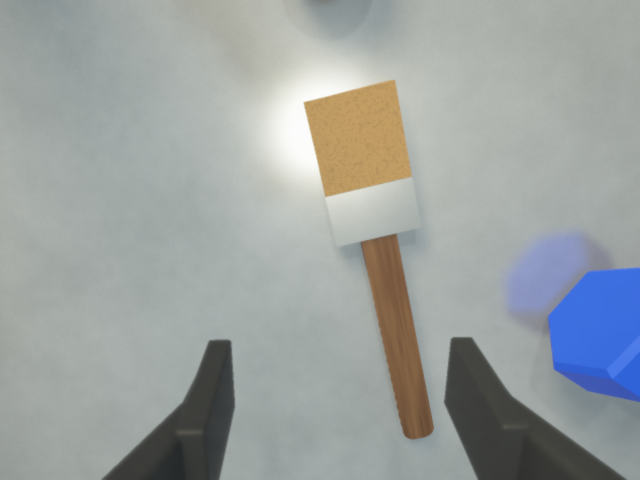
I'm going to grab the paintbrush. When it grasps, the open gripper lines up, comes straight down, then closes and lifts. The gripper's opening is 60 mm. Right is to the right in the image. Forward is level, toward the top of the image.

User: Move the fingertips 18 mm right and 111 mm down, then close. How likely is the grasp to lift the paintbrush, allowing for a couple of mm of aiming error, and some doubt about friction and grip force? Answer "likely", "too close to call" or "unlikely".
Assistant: too close to call

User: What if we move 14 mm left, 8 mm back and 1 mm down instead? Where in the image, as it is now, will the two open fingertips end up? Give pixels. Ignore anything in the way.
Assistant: (186, 396) and (396, 393)

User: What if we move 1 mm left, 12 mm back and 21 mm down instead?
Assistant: (242, 367) and (423, 365)
